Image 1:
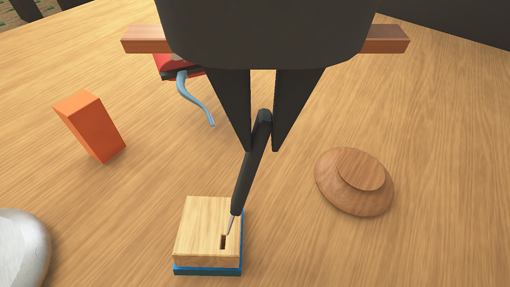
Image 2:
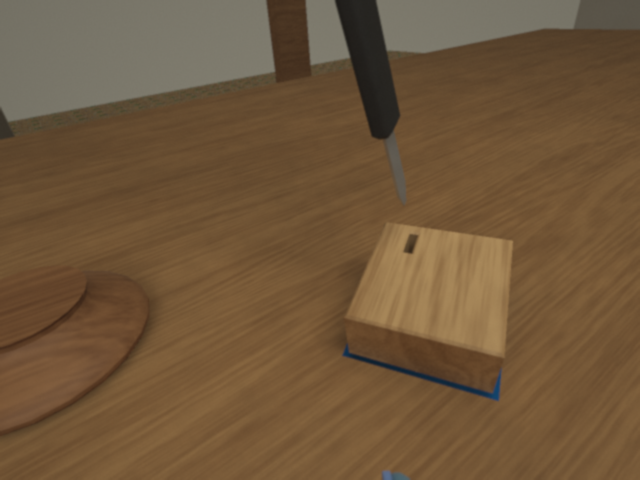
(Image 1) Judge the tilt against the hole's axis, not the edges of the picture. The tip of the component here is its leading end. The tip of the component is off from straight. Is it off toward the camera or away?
toward
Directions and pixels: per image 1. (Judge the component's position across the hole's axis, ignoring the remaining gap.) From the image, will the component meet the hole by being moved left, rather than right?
Yes
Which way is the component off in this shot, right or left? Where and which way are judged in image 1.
It's off to the right.
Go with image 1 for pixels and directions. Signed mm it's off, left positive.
-3.3 mm
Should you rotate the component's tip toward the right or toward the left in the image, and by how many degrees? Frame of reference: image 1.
Toward the right, 11°
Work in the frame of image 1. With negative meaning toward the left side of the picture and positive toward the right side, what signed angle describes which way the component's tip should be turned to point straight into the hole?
+11°
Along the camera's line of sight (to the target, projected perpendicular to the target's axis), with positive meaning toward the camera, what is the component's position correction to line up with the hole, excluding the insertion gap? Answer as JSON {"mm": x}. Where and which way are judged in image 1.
{"mm": -3.1}
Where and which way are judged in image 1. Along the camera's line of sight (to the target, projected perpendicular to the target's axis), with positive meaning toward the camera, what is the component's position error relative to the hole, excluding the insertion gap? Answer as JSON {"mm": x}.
{"mm": 3.1}
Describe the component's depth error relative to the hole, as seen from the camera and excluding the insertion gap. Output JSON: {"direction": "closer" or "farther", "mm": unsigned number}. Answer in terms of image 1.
{"direction": "closer", "mm": 3.1}
